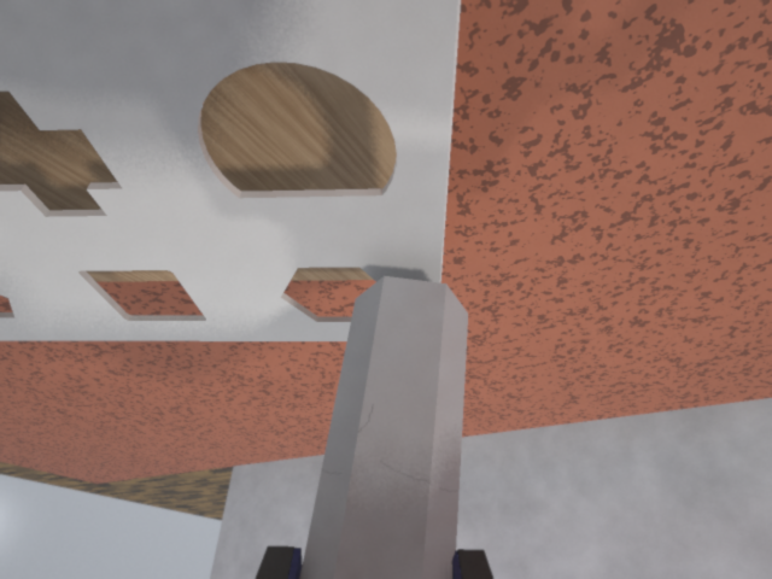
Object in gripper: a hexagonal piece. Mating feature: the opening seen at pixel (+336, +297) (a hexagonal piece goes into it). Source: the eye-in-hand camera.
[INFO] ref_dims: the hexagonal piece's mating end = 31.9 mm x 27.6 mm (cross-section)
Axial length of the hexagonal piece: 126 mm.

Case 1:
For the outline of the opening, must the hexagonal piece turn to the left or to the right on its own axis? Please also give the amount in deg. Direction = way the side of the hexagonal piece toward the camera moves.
5 degrees left
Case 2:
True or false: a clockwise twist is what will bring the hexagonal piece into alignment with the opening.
False
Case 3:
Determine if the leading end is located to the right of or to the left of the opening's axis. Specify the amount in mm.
22 mm right
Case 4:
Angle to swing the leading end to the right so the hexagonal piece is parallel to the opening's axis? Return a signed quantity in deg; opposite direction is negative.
-6
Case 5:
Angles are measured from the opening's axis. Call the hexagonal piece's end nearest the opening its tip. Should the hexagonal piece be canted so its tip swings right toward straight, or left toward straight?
Left
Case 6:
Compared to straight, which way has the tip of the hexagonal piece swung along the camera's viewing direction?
Toward the camera
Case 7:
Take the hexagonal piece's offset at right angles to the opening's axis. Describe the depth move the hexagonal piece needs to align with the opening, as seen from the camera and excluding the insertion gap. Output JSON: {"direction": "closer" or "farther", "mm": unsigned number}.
{"direction": "farther", "mm": 8}
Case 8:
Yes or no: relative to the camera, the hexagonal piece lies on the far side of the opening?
No
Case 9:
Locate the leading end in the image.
(411, 306)
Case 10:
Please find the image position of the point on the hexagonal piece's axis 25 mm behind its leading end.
(400, 391)
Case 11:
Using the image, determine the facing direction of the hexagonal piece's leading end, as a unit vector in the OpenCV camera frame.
[0.14, -0.85, 0.52]
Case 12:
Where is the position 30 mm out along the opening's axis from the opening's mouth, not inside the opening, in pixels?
(325, 391)
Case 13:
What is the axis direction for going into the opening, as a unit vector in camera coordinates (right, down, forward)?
[0.03, -0.82, 0.57]
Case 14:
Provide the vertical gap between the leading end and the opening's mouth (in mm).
7
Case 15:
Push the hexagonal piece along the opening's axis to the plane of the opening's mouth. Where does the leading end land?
(411, 285)
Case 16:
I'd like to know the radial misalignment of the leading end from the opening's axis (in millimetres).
23
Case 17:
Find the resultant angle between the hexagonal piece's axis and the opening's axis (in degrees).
7
